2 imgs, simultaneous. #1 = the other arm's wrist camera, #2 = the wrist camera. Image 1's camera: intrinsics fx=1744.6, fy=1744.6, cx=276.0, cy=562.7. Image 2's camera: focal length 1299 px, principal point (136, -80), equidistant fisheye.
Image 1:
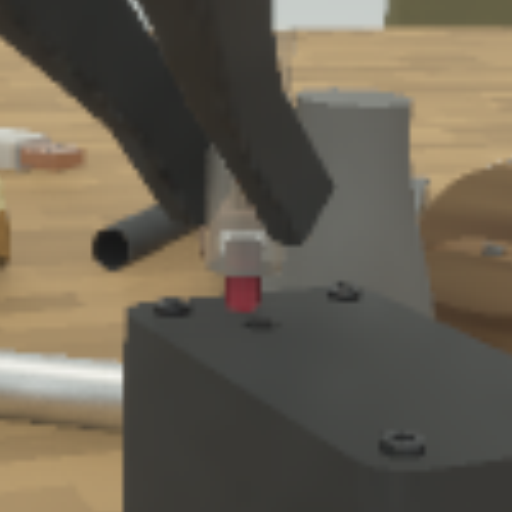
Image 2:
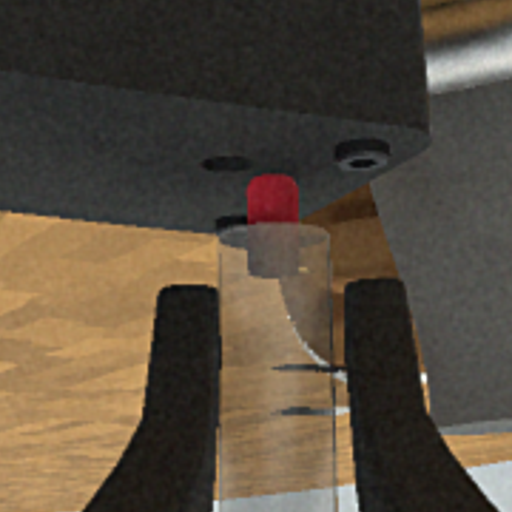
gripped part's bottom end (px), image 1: (242, 307)
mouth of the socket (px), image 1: (261, 325)
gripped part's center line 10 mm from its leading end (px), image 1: (245, 224)
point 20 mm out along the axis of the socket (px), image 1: (269, 154)
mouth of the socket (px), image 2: (227, 164)
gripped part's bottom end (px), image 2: (272, 180)
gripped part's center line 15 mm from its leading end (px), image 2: (276, 358)
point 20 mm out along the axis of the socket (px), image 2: (230, 403)
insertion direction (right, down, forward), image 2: [0.01, -0.88, 0.48]
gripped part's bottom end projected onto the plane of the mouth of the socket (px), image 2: (271, 166)
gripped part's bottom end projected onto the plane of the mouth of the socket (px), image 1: (241, 317)
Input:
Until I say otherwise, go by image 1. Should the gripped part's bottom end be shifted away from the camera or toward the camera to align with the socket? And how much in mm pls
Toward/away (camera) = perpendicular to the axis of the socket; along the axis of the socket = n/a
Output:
3 mm toward
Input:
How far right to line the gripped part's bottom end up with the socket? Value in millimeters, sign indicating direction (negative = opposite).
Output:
+2
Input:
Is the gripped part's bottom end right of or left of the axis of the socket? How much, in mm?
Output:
2 mm left
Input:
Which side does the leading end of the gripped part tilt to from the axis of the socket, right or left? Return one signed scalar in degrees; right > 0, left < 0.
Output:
0
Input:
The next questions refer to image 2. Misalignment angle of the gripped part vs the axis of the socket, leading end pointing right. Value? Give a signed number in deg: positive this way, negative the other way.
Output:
0
